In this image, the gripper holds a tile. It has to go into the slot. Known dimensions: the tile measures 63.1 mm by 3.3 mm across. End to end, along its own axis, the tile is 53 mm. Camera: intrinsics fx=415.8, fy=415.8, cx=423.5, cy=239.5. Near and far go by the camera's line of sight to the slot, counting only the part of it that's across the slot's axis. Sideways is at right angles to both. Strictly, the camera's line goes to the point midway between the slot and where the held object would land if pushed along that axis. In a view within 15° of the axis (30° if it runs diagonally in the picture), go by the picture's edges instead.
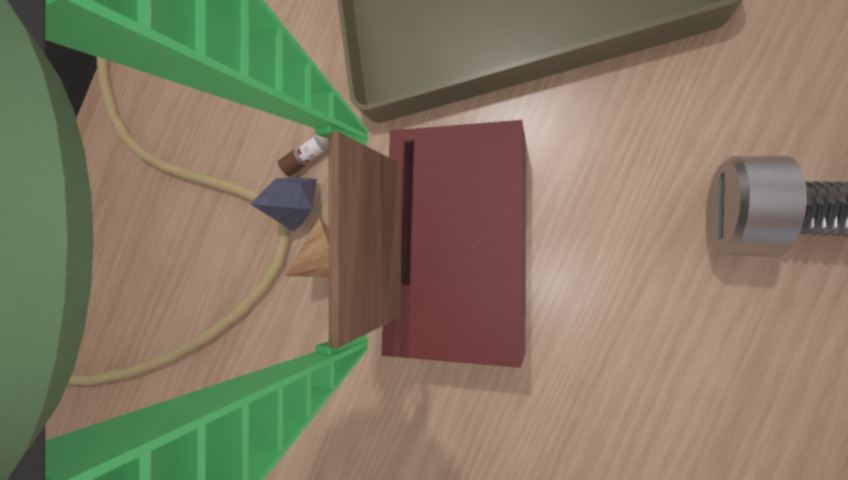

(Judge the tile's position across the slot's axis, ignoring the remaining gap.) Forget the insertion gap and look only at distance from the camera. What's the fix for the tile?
Move it away from the camera.
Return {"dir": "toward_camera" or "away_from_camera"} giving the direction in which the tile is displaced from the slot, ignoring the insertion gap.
{"dir": "toward_camera"}
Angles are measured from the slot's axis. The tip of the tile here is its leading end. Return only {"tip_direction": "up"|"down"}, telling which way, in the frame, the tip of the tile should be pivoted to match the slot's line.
{"tip_direction": "down"}
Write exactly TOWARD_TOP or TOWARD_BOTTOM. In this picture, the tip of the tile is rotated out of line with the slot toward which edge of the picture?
TOWARD_TOP
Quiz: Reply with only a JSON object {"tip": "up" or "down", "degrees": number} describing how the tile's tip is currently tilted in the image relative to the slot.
{"tip": "up", "degrees": 5}
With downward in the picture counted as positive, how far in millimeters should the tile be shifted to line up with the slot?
-12.6 mm
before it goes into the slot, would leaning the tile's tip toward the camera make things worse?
no
